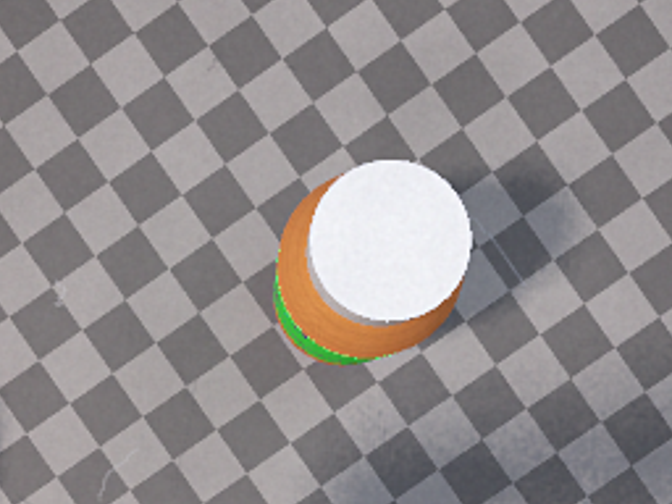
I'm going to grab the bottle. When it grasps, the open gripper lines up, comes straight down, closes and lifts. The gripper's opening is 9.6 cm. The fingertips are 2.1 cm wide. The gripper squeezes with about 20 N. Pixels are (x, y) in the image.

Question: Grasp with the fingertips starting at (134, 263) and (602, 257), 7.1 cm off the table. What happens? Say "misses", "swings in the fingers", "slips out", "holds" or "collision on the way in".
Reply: holds
